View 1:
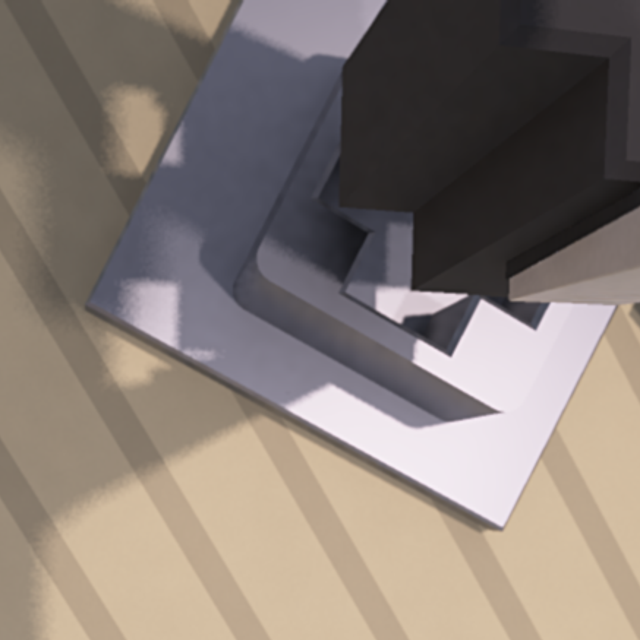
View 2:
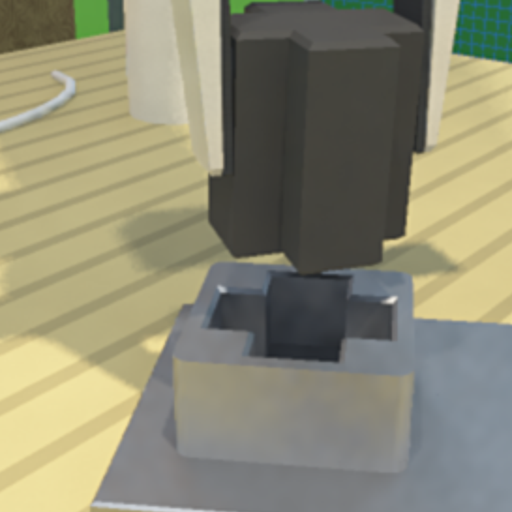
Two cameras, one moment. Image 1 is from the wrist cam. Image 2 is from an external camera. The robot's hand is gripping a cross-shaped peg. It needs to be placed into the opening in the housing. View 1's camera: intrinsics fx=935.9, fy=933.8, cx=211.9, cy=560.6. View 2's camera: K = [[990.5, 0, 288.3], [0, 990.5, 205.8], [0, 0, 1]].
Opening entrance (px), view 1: [456, 207]
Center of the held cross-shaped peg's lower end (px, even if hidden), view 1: [474, 153]
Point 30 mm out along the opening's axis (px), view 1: [557, 130]
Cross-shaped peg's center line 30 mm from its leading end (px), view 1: [609, 42]
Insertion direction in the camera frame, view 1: [-0.14, -0.07, 0.99]
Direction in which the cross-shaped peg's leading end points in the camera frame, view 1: [-0.18, -0.06, 0.98]
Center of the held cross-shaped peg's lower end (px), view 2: [305, 234]
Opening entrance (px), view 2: [302, 312]
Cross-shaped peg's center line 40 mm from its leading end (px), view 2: [315, 46]
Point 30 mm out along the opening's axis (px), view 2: [305, 178]
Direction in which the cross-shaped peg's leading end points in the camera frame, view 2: [-0.04, 0.92, 0.39]
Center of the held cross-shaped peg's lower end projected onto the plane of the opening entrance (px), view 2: [304, 302]
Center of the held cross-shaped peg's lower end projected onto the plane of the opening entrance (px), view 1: [429, 191]
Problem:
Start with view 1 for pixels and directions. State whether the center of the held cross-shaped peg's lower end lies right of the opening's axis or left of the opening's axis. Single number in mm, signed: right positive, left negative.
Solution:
-4.2
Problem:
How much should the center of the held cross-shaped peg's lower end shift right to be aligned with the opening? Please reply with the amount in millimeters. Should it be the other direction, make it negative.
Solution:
+4.2
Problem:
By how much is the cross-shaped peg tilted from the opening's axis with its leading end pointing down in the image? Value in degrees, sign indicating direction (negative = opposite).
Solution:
+0.7
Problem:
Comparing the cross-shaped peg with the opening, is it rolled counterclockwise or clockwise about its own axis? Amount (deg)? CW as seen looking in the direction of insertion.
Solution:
Counterclockwise, 26.1°
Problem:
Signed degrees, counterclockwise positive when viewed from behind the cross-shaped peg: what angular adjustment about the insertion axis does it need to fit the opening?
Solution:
-26.1
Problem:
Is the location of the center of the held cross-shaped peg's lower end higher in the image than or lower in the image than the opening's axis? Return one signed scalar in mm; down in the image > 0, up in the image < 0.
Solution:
-2.1
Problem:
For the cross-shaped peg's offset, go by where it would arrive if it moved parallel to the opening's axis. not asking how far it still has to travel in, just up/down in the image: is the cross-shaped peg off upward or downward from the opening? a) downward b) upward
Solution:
b
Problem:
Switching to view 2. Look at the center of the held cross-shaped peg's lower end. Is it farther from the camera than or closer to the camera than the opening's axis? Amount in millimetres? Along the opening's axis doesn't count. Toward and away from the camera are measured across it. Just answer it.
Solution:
Farther, 4.7 mm
